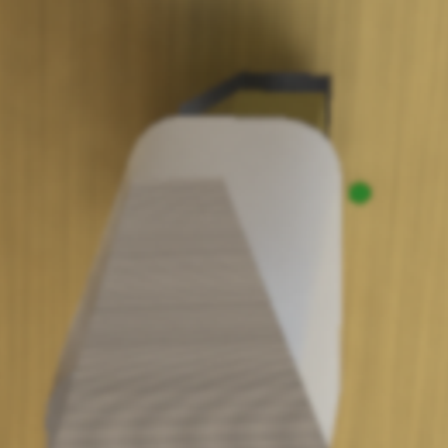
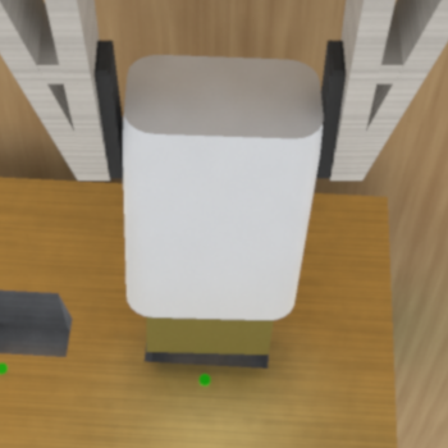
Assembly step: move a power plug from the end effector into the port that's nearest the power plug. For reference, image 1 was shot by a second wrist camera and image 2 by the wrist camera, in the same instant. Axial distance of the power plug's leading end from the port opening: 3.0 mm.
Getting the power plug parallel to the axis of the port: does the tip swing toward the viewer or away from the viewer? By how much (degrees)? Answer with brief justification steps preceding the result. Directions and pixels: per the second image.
If it were straight, the power plug would be seen about 28° from end-on
It's seen about 35° from end-on
Its tail end leans 35 - 28 = 7° away from the viewer, so its tip points toward the viewer
Answer: Away, 7°
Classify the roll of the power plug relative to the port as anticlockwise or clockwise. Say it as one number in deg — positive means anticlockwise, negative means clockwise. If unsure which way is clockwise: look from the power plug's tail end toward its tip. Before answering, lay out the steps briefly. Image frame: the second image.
Across its tip, its midline runs from (148, 324) to (267, 327)
Matched to the port, that would run from (148, 321) to (267, 330)
So it's rolled about 3° anticlockwise
Answer: 3
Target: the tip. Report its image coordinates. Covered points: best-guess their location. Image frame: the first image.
(255, 207)
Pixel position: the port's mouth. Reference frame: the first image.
(251, 189)
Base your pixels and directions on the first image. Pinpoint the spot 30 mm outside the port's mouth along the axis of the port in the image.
(263, 376)
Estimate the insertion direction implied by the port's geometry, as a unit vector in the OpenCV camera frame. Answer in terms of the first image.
[-0.03, -0.54, 0.84]
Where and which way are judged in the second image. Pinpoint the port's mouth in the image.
(208, 332)
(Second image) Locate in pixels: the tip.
(207, 325)
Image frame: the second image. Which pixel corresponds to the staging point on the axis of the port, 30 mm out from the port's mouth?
(206, 239)
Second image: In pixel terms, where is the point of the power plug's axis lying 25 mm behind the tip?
(214, 230)
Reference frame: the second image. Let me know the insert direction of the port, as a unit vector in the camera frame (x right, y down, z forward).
[0.00, 0.57, 0.82]
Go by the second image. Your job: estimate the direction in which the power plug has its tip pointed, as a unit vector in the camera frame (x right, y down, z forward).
[-0.05, 0.68, 0.73]
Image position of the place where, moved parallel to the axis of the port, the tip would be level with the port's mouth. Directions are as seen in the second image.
(207, 333)
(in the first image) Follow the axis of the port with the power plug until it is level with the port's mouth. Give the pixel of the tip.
(253, 190)
